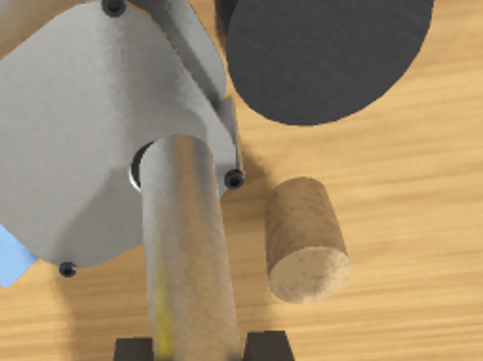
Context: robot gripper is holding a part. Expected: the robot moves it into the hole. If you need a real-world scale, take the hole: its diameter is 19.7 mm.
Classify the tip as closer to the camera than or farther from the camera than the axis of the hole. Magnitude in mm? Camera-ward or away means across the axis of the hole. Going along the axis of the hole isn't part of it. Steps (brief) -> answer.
Tip at [176, 162], hole at [163, 170]
Gap along the axis ≈ 18.0 mm
Pushed straight in, it lands at [173, 119]
Its miss has a component of 49.8 px closer to the camera
Scale that way ≈ 3.05 px/mm
Offset = 49.8 / 3.05 = 16.3 mm
So: closer, 16.3 mm
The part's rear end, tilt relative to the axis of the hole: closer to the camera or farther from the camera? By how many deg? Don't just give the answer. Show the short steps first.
If it were straight, the part would be seen about 38° from end-on
It's seen about 38° from end-on
Its rear end leans 38 - 38 = 0°
So: 0 degrees
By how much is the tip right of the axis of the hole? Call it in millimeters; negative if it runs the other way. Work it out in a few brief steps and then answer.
Tip at [176, 162], hole at [163, 170]
Gap along the axis ≈ 18.0 mm
Pushed straight in, it lands at [173, 119]
Its miss has a component of 12.2 px right
Scale that way ≈ 3.52 px/mm
Offset = 12.2 / 3.52 = 3.5 mm
So: 3.5
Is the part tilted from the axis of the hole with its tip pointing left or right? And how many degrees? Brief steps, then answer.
Tip at [176, 162]
50 mm back along its center line: [191, 308]
If it were straight, that would be at [184, 308]
The difference has a component of 6.2 px right
At about 4.43 px/mm, that's 6.2 / 4.43 = 1.4 mm
Its rear end leans asin(1.4 / 50) = 2° that way, so its tip points left
So: left, 2 degrees
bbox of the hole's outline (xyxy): [130, 141, 196, 197]
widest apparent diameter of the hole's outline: 67 px
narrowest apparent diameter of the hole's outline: 55 px
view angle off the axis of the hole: 39 degrees
